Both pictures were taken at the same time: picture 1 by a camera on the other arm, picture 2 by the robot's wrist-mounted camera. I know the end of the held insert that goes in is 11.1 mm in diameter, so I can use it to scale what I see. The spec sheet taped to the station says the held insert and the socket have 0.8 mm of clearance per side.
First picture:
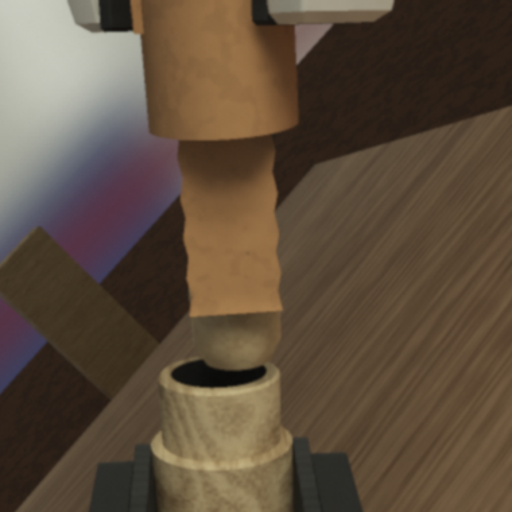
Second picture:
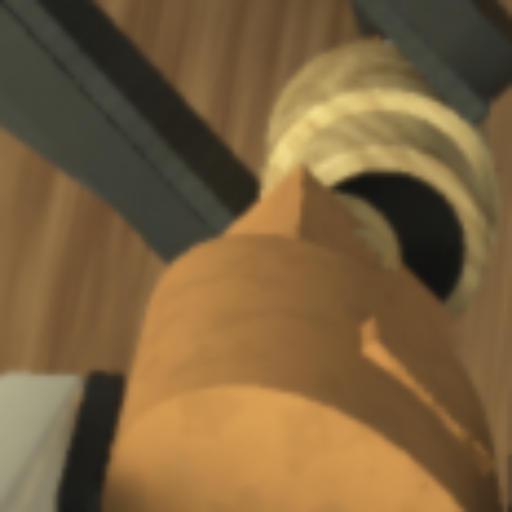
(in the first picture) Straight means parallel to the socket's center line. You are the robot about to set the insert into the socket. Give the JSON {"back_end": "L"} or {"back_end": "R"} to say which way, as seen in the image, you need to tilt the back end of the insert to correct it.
{"back_end": "R"}
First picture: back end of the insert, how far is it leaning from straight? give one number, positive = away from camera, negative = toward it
-1.9°
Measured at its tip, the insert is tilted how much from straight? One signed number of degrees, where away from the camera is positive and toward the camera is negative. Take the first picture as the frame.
+1.9°
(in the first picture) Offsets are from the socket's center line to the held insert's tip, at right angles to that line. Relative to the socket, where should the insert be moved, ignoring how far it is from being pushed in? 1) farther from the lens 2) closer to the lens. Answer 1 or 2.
1
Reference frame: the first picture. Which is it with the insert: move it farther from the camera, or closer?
Move it farther from the camera, 3.5 mm.
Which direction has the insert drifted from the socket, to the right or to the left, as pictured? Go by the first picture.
It has drifted to the right.
